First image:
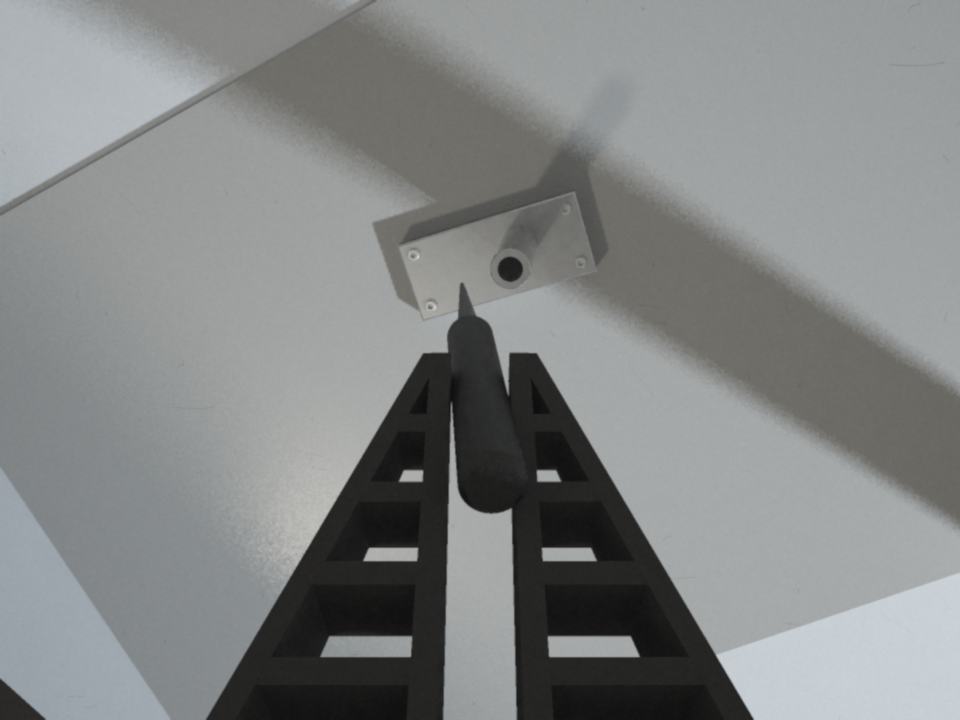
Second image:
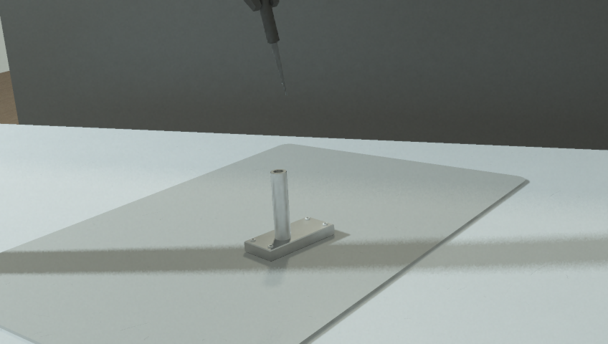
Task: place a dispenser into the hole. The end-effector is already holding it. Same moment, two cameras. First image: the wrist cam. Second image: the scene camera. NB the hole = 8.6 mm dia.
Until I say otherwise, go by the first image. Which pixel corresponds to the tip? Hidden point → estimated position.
(462, 284)
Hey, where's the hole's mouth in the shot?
(510, 269)
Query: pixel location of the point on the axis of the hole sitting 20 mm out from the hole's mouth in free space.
(505, 281)
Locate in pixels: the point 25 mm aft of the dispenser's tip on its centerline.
(466, 311)
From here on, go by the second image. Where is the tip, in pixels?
(286, 95)
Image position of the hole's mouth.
(278, 171)
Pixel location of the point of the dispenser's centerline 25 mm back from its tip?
(279, 65)
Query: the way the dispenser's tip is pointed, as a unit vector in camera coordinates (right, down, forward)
[0.22, 0.92, 0.31]
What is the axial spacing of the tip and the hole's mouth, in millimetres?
64
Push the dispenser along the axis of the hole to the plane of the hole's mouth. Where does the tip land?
(291, 171)
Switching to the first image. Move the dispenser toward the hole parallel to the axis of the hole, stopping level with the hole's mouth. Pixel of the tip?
(485, 245)
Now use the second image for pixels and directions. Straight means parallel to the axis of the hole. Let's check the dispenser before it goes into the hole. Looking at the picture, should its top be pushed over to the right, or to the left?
Right
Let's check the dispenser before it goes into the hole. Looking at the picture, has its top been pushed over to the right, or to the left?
Left
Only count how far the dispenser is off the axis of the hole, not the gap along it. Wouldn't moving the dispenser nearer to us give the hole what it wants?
No
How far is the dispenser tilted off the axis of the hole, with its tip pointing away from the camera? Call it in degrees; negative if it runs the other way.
1
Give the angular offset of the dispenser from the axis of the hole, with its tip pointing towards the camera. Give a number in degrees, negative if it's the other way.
-1
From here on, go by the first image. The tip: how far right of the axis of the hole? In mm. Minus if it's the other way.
-8
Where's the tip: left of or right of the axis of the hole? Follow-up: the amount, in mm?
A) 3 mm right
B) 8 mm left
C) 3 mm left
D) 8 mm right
B
